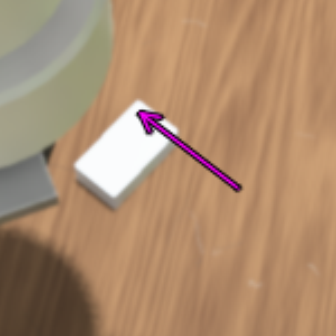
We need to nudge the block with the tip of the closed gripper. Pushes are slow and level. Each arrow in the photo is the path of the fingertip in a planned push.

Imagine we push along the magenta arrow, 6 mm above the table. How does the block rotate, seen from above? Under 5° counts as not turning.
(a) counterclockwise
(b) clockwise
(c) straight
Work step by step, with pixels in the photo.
The push goes from (237, 187) to (140, 113).
In the photo, it goes mostly left.
The center of mass is at (126, 154).
The push's line passes above the center of mass.
Pushing left, above the center of mass, turns it counterclockwise.
Answer: a
